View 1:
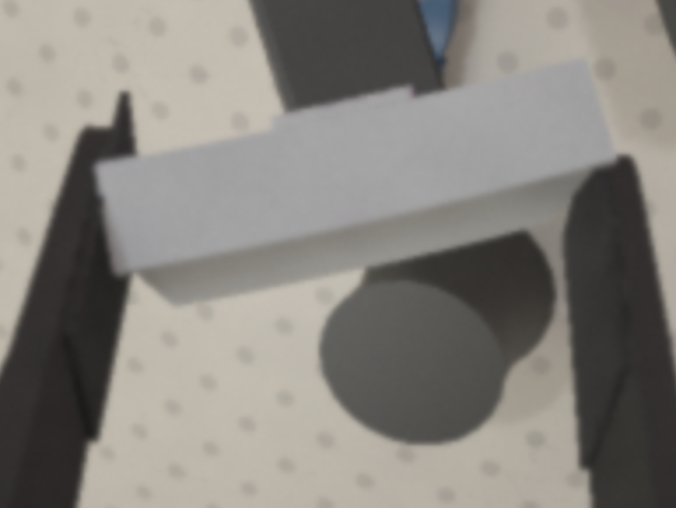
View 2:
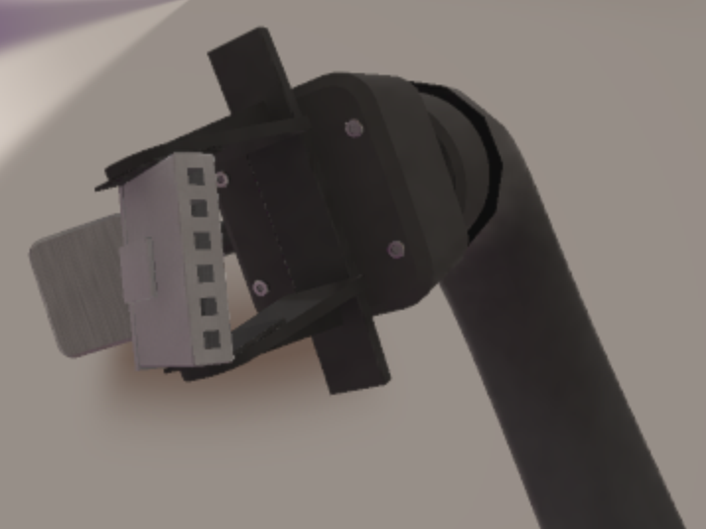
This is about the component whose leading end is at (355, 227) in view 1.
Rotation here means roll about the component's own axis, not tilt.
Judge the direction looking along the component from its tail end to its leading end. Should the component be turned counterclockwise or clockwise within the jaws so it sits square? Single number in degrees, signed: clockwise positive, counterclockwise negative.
16.5

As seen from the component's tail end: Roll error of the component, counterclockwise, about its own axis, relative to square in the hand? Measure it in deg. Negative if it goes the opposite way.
16.5

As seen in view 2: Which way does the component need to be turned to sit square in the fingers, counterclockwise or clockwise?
Counterclockwise
